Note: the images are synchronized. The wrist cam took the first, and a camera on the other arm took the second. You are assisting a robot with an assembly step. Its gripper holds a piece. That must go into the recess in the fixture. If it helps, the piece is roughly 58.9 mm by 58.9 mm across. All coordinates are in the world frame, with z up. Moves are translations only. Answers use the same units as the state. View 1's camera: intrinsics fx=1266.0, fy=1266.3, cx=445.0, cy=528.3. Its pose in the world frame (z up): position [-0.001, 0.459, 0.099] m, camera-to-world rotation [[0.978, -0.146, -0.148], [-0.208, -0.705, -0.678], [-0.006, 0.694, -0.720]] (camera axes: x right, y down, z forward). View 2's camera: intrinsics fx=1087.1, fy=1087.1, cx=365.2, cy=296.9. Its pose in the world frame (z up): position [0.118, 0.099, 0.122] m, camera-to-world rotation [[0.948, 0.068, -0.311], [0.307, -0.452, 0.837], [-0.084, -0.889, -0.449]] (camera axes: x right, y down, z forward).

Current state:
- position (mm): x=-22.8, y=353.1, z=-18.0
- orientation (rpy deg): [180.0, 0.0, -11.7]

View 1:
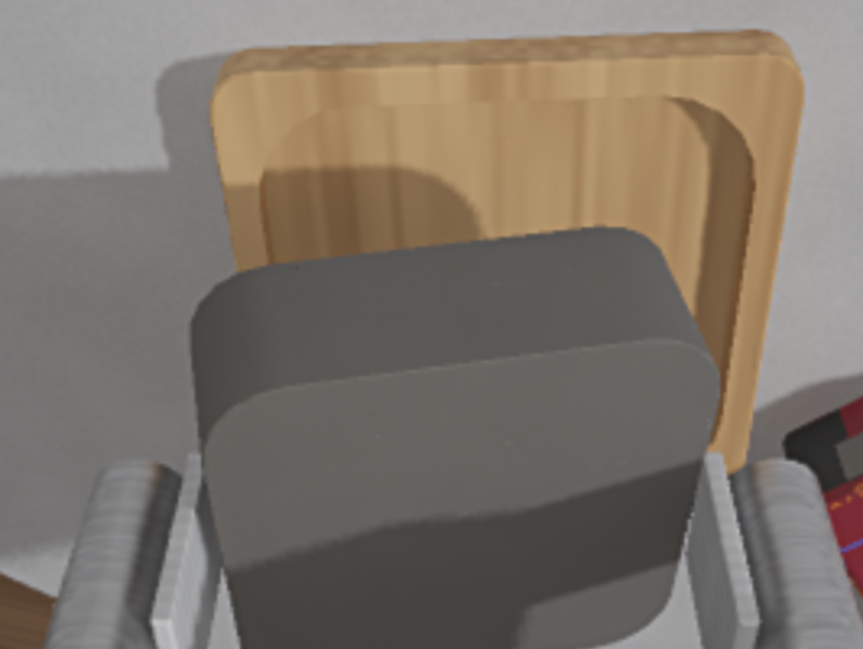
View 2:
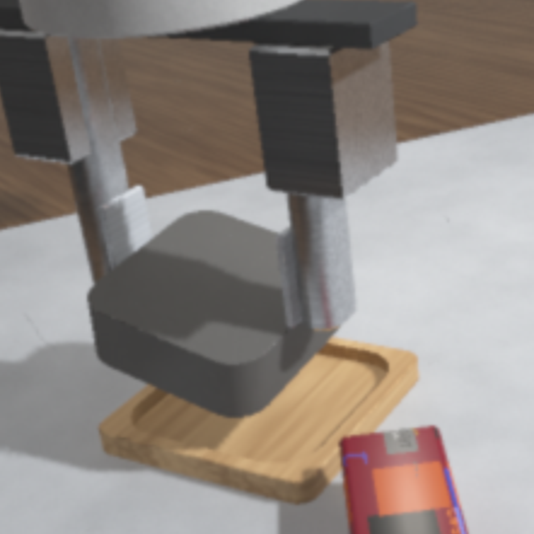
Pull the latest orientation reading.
[180.0, 0.0, -11.7]
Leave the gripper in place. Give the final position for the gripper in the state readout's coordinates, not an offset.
x=-22.8, y=353.1, z=-18.0
